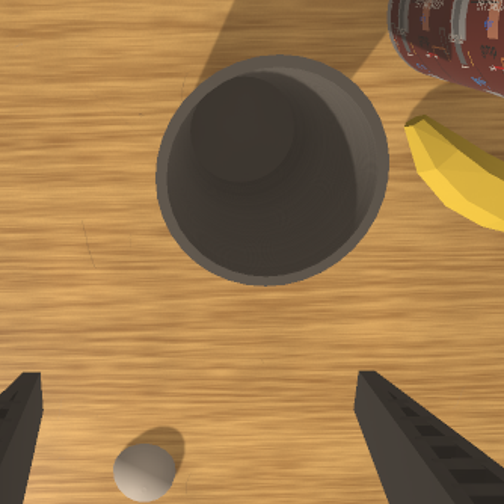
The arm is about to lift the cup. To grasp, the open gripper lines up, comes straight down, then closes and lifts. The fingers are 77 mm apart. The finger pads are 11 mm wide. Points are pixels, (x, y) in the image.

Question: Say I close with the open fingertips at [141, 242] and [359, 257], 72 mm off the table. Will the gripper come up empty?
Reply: Yes
